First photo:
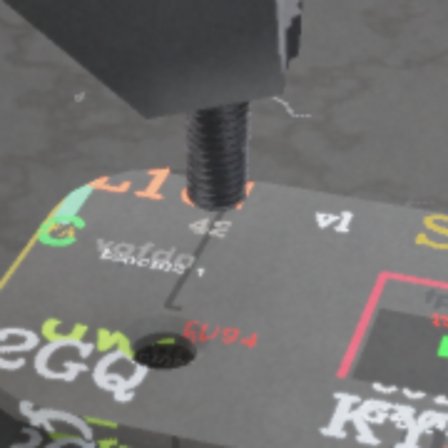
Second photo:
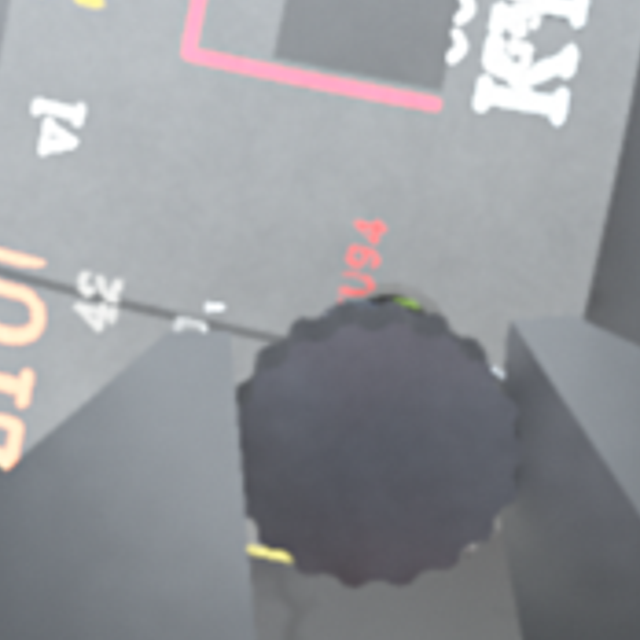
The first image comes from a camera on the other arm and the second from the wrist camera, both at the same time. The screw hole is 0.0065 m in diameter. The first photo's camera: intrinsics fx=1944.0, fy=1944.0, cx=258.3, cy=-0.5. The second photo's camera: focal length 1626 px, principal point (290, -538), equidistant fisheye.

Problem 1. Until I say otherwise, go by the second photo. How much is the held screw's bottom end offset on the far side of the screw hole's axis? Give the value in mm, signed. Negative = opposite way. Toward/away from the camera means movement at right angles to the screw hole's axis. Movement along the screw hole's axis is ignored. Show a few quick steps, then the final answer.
The second photo: leading end at (355, 342), screw hole at (387, 340)
The first photo: leading end at (216, 193), screw hole at (163, 341)
Let g be the gap along the axis, d the offset away from the second photo's camera, and s the offset to the right in the second photo
s ≈ -2.0 mm
In the second photo it looks 0.4 mm out along the axis: 0.29 g + 0.96 d + 0.03 s = 0.4
In the first photo it looks 13.7 mm out along the axis: 0.81 g + 0.18 d - 0.57 s = 13.7
Solving: g = 16.5 mm, d = -4.5 mm
Answer: -4.5

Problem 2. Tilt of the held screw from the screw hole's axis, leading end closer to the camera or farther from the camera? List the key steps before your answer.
Leading end at (355, 342)
20 mm back along its center line: (373, 447)
If it were straight, that would be at (329, 455)
The difference has a component of 14.0 px closer to the camera
At about 18.08 px/mm, that's 14.0 / 18.08 = 0.8 mm
Its tail end leans asin(0.8 / 20) = 2° that way, so its leading end points farther from the camera
Answer: Farther

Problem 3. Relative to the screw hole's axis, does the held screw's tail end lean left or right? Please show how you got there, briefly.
Leading end at (355, 342)
20 mm back along its center line: (373, 447)
If it were straight, that would be at (329, 455)
The difference has a component of 42.4 px right
At about 20.48 px/mm, that's 42.4 / 20.48 = 2.1 mm
Its tail end leans asin(2.1 / 20) = 6° that way, so its leading end points left
Answer: Right
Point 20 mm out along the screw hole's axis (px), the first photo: (163, 166)
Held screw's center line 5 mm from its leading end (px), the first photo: (217, 151)
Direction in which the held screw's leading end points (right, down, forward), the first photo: [-0.03, 0.84, 0.54]
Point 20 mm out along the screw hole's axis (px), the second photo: (372, 433)
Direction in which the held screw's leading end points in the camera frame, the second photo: [-0.01, 0.26, 0.96]
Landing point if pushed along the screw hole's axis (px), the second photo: (370, 276)
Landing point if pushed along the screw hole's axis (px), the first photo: (214, 337)
